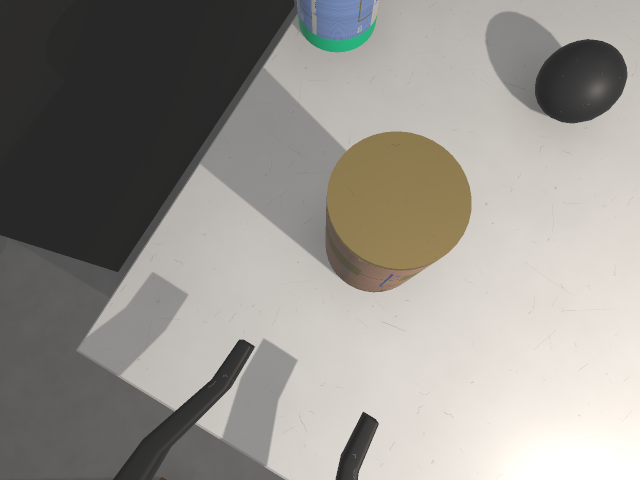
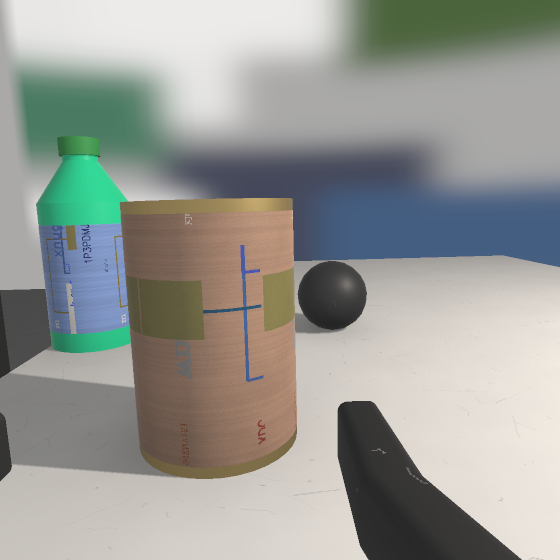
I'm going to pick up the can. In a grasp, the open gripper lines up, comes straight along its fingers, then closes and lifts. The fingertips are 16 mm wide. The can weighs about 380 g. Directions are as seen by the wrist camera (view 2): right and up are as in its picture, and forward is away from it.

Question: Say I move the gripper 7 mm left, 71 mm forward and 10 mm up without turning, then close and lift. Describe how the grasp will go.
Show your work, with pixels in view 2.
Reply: Open fingertips: [102, 349] and [296, 344]
Their height above the table: 54 mm
Way in: clear.
The fingers overlap it by 4 mm from their tips.
They only catch its edge, so the first finger pushes it aside.
Answer: A finger catches its edge, and pushes it aside.

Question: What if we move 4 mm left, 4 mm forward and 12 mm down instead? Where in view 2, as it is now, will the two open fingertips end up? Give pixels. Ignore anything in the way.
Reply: [2, 487] and [318, 479]

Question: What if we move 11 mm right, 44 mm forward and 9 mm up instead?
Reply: [125, 364] and [354, 358]

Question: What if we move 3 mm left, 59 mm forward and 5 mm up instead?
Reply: [98, 370] and [307, 364]

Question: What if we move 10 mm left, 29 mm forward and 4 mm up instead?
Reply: [36, 394] and [291, 387]

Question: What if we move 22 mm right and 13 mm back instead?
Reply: [78, 466] and [453, 456]

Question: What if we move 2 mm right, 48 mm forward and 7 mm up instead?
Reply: [103, 369] and [326, 363]
